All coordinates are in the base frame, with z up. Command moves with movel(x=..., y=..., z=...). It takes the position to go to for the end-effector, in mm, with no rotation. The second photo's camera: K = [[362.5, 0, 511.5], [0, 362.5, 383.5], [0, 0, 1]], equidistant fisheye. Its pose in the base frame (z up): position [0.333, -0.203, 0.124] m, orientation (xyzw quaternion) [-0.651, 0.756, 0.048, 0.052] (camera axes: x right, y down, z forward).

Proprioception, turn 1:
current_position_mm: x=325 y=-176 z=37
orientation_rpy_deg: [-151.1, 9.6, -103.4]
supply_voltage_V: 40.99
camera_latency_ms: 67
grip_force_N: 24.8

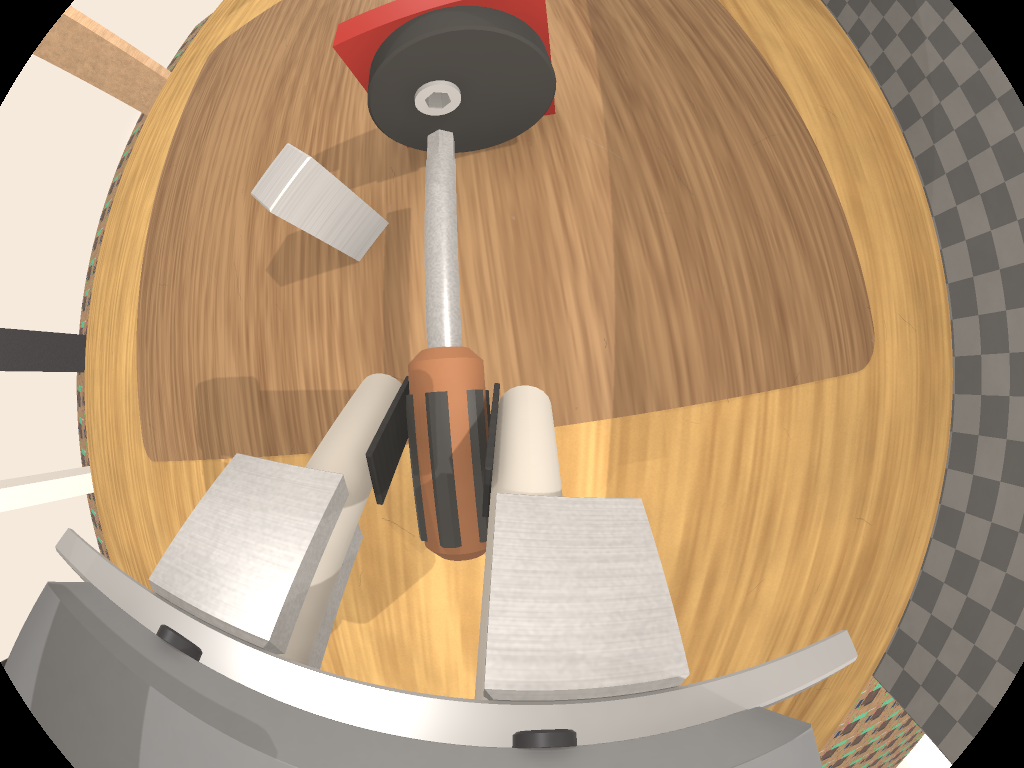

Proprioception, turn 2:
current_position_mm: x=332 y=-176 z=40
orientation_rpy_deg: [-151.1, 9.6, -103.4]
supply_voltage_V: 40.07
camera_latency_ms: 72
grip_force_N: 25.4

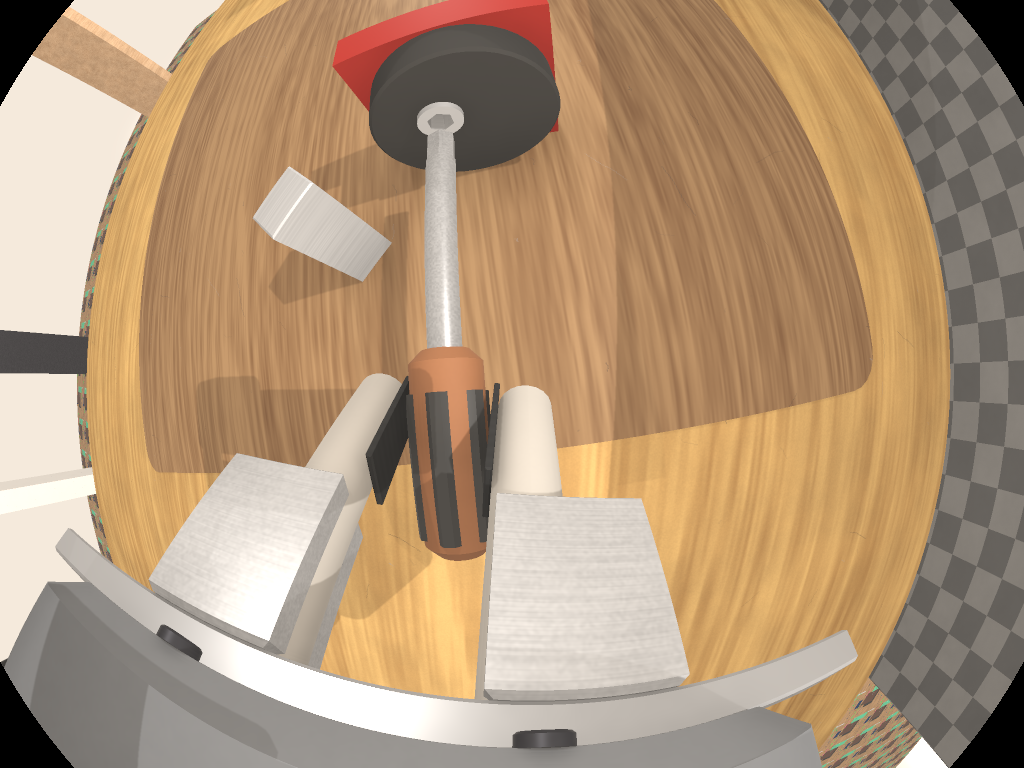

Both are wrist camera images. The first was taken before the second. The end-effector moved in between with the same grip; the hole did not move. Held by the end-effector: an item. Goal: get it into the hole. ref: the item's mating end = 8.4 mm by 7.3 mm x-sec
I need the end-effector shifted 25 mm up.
movel(x=332, y=-176, z=65)

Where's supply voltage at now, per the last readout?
40.07 V
